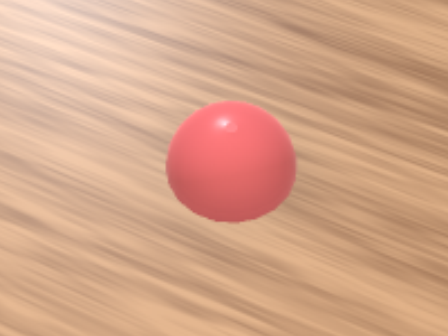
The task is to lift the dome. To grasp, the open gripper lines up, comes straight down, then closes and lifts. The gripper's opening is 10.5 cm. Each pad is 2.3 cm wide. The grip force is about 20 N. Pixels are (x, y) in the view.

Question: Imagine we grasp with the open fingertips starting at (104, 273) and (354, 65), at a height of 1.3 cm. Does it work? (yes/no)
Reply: no
